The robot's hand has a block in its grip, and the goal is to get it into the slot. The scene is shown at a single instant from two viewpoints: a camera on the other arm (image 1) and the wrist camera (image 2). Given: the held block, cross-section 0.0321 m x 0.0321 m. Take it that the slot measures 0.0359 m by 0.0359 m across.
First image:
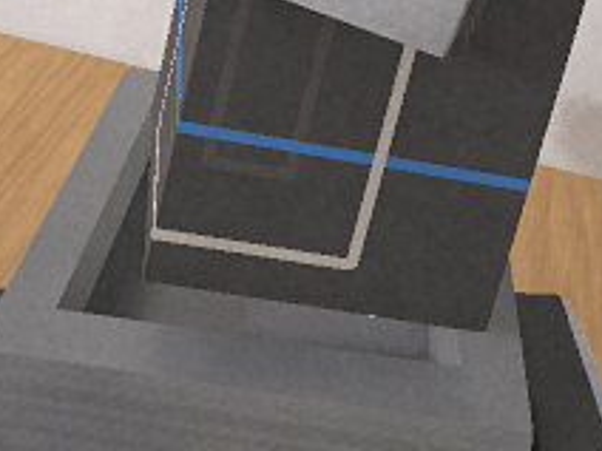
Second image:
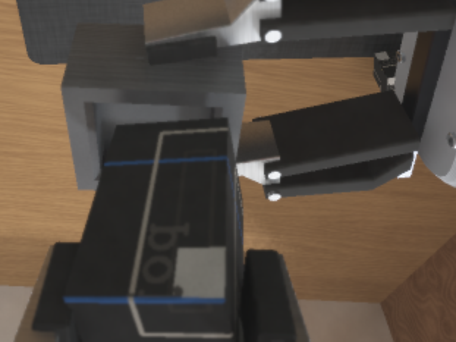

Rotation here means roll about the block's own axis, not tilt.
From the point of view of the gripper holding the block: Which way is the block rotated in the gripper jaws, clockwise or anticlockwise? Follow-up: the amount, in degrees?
Anticlockwise, 12 deg

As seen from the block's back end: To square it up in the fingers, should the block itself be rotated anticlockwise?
No
